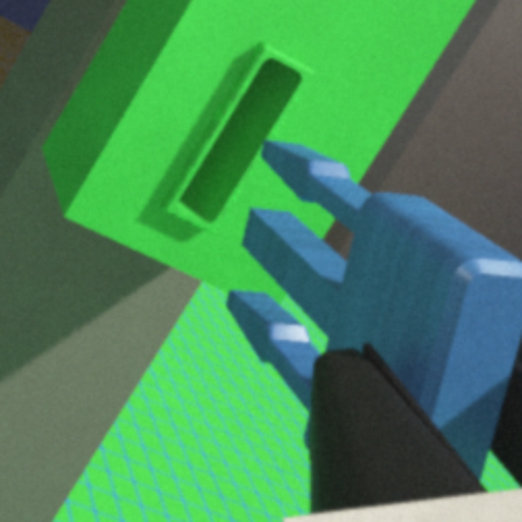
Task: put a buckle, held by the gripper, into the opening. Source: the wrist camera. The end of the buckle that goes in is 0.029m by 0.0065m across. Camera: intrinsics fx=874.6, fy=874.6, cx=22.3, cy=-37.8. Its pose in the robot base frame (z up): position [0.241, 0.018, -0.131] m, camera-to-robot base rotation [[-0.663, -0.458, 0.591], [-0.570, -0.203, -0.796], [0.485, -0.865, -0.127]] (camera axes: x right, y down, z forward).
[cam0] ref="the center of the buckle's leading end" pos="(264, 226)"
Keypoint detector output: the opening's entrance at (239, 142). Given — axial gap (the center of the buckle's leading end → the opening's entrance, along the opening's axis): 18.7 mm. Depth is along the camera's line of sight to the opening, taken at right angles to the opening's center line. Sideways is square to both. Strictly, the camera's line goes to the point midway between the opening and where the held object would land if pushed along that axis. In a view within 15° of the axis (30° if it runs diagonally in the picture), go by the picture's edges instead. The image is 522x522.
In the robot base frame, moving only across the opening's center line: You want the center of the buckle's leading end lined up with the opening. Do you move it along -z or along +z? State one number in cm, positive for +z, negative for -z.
+0.6
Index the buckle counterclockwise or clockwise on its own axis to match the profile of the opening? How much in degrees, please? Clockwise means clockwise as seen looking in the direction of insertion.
clockwise, 18°
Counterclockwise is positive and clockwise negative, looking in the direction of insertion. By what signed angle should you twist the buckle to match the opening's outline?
-18°
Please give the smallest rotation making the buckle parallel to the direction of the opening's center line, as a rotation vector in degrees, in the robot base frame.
[-3, -4, -3]
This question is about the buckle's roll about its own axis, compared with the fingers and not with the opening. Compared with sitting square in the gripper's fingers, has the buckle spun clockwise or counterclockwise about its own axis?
clockwise
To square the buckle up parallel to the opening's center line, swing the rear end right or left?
left
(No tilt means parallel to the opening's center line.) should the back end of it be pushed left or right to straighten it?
left
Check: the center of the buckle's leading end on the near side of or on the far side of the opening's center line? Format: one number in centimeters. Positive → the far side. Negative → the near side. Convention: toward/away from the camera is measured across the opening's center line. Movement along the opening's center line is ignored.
+0.2
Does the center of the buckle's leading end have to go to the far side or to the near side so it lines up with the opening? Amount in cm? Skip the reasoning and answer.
near side, 0.2 cm
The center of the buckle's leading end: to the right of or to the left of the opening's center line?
left
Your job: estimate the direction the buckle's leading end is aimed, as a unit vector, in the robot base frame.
[0.77, -0.63, -0.08]
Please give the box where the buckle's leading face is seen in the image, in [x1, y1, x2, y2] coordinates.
[224, 139, 304, 311]
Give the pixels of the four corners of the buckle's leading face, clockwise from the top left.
(264, 139), (304, 144), (264, 311), (224, 307)
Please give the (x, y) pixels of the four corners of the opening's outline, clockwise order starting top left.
(267, 54), (305, 75), (211, 226), (173, 208)
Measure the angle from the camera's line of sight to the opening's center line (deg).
31°
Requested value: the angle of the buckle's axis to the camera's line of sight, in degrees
36°
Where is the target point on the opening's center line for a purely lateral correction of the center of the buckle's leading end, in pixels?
(284, 194)
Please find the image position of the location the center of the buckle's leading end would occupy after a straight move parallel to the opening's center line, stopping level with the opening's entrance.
(221, 170)
